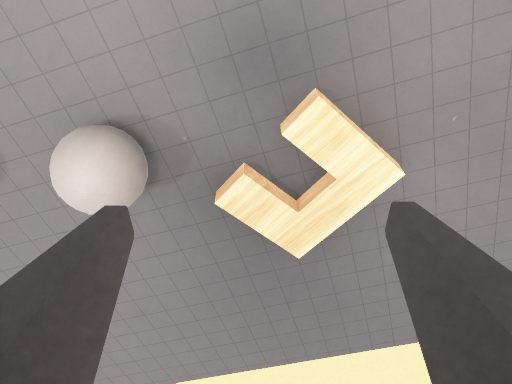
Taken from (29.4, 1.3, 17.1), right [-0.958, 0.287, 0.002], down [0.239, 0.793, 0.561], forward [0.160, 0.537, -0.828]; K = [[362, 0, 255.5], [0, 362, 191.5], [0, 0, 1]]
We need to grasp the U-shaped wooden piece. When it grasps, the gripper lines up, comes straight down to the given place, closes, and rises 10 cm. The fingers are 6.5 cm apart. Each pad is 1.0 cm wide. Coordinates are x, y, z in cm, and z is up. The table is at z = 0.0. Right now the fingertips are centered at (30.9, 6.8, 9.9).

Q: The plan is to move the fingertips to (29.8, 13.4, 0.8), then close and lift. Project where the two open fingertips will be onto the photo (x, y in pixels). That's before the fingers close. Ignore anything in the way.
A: (252, 203) and (370, 201)

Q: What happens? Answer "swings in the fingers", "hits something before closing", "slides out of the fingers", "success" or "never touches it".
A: hits something before closing
